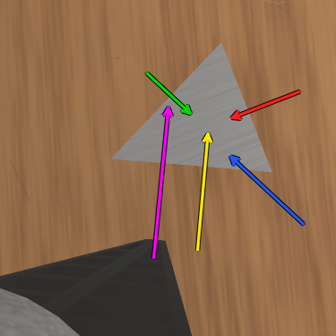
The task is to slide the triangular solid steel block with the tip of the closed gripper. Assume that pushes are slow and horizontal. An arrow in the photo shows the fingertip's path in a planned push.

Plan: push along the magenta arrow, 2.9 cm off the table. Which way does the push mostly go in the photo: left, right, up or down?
up

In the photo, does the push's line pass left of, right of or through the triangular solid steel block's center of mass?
Left of it

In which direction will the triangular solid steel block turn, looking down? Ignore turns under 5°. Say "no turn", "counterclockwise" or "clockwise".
clockwise
